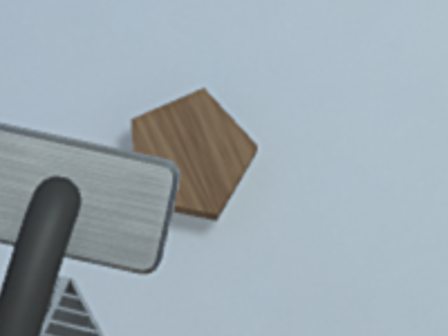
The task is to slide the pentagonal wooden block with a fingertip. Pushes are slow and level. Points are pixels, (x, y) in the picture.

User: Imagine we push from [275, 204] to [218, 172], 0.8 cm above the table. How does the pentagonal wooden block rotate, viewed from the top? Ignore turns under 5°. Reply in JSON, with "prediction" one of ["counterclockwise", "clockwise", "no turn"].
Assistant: {"prediction": "no turn"}
